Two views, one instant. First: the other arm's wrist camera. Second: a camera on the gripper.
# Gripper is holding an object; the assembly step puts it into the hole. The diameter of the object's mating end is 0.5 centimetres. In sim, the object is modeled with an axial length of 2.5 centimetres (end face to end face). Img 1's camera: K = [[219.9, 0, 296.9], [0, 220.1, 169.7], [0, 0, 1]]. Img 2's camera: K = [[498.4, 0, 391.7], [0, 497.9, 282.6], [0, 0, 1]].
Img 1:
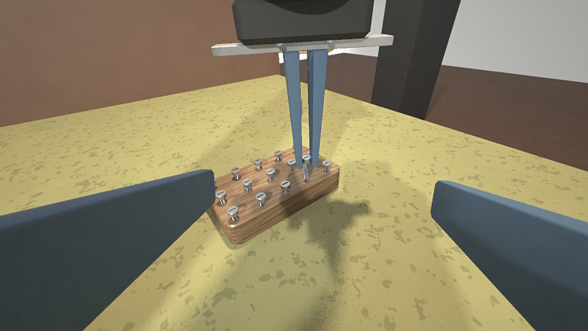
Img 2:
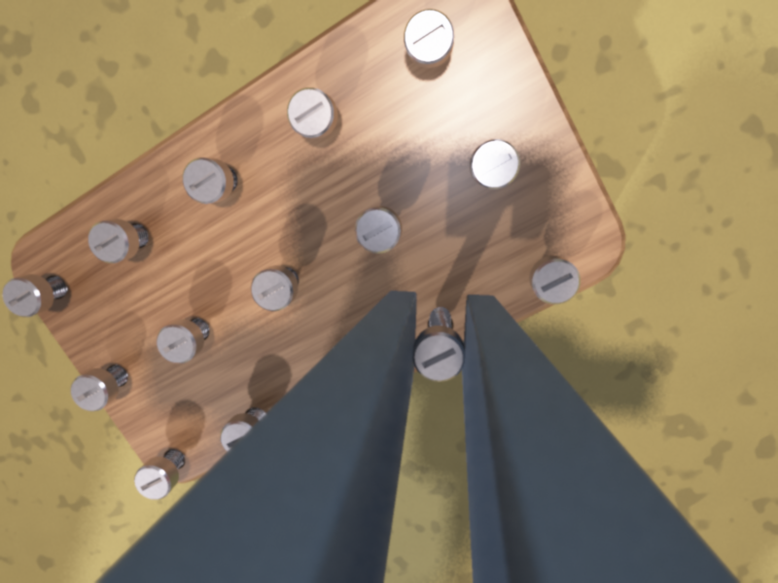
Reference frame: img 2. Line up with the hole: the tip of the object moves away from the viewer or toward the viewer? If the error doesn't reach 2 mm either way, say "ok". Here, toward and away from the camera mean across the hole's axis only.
Away

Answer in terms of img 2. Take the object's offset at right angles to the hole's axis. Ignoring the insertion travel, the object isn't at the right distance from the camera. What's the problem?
It's too close to the camera.

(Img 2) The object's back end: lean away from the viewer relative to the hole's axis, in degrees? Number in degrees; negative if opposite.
0

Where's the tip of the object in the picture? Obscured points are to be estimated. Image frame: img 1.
(306, 177)

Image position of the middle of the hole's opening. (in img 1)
(307, 180)

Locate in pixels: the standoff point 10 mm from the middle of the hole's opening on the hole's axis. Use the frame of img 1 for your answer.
(307, 173)

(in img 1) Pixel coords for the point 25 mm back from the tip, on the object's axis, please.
(306, 157)

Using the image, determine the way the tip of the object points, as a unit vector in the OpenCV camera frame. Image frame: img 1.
[0.04, 0.82, 0.58]

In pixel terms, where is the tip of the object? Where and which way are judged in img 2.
(440, 316)

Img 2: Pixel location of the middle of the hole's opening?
(440, 325)

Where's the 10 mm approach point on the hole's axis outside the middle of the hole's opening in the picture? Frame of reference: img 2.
(439, 339)

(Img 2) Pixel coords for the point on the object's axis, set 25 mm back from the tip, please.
(438, 357)

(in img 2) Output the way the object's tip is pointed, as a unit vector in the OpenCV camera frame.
[0.11, -0.23, 0.97]

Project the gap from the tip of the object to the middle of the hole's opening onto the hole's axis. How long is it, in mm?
2.0 mm

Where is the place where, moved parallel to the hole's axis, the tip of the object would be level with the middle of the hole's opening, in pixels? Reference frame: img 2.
(440, 314)

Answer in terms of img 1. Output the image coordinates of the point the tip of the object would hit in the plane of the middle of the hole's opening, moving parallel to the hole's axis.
(306, 179)

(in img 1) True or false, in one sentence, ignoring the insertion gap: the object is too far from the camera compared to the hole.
True, it is too far from the camera.

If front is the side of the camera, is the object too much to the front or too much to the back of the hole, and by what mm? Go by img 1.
Too much to the back, 2.6 mm.
